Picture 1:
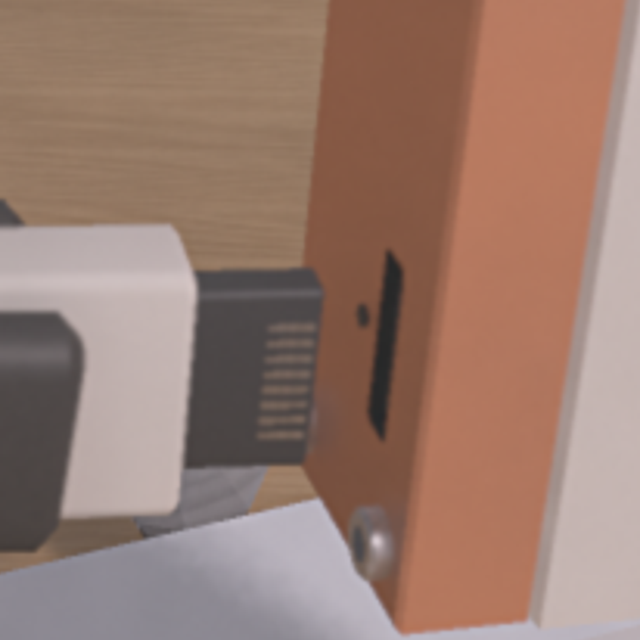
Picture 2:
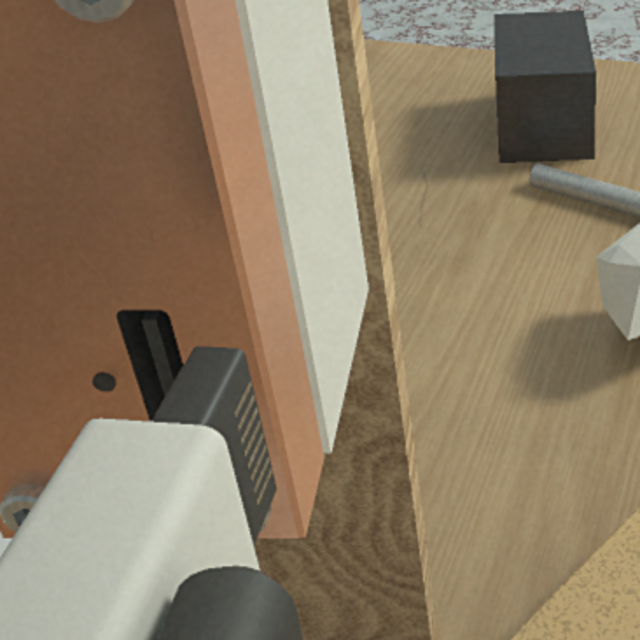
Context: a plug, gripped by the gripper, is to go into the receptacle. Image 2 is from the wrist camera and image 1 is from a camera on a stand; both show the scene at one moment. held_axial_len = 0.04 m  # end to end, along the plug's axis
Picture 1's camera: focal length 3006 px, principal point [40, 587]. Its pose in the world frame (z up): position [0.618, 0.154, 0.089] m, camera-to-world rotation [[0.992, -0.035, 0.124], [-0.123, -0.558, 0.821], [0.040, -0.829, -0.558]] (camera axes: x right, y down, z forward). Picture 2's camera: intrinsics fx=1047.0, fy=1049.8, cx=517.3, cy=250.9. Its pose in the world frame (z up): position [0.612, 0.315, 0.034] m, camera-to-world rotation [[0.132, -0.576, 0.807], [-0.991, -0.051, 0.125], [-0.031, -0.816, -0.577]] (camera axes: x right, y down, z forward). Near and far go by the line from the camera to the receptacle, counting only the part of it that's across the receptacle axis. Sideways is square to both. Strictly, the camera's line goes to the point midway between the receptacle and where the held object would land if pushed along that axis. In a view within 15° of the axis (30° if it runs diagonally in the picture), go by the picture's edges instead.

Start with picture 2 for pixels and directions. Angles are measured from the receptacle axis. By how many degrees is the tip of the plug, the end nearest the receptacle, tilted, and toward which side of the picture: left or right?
5° to the right
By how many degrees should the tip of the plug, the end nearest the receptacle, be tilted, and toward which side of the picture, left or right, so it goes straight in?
5° to the left
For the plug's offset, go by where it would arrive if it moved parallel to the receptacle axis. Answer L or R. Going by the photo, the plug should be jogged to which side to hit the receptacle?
L
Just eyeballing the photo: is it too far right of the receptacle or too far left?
It's too far right.
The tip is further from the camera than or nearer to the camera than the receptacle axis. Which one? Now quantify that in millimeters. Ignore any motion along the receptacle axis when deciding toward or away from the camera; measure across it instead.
9 mm nearer
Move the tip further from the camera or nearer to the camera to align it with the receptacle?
Further
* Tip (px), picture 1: [310, 367]
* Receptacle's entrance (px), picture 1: [385, 346]
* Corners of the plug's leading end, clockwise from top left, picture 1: [314, 264], [325, 290], [305, 468], [295, 440]
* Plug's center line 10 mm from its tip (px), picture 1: [179, 371]
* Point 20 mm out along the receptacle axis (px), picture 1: [142, 366]
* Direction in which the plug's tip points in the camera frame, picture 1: [0.99, -0.04, 0.14]
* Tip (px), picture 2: [237, 421]
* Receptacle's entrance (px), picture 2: [162, 380]
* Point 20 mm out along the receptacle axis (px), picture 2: [79, 568]
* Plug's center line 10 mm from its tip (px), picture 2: [189, 522]
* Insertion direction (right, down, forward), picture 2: [0.02, -0.58, 0.82]
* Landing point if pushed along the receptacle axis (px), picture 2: [265, 338]
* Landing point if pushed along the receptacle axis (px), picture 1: [434, 356]
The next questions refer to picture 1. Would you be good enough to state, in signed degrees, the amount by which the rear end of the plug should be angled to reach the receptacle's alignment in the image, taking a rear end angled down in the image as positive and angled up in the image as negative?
+3°
